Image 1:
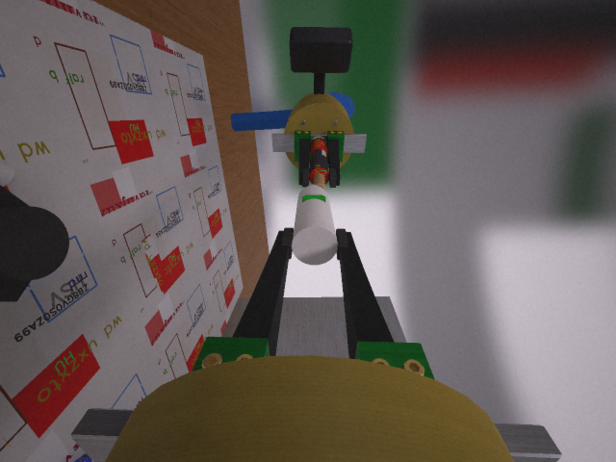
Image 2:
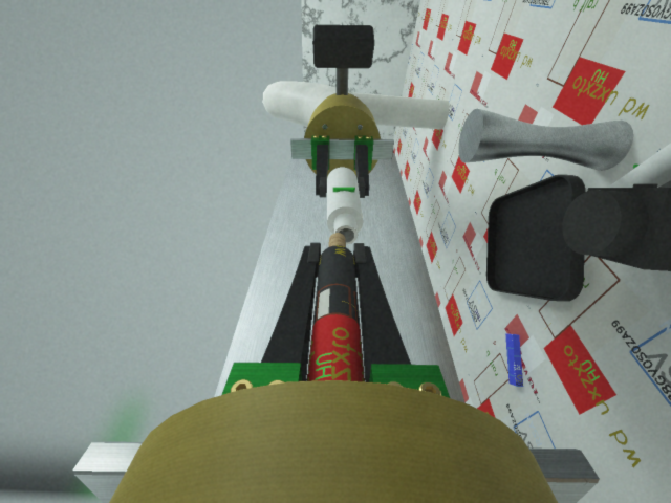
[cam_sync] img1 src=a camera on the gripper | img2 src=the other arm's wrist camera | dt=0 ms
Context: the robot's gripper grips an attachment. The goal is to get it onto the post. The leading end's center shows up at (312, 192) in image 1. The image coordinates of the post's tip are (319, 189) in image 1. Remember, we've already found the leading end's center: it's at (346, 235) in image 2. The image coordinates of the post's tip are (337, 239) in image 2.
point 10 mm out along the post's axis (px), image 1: (319, 195)
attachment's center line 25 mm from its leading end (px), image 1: (313, 206)
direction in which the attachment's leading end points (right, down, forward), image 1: [0.00, -0.50, 0.87]
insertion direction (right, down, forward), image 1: [0.03, -0.59, 0.81]
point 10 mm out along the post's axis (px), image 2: (337, 231)
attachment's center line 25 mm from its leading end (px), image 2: (344, 213)
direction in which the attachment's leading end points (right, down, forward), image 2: [0.01, 0.60, -0.80]
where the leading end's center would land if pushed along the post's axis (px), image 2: (346, 239)
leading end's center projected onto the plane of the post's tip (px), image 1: (313, 189)

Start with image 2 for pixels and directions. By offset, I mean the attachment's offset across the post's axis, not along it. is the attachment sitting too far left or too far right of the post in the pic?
too far right

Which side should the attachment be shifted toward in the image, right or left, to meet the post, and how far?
Left, 4.9 mm

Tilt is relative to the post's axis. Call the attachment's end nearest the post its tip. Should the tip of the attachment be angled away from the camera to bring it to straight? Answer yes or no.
no

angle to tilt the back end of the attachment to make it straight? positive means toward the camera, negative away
-6°
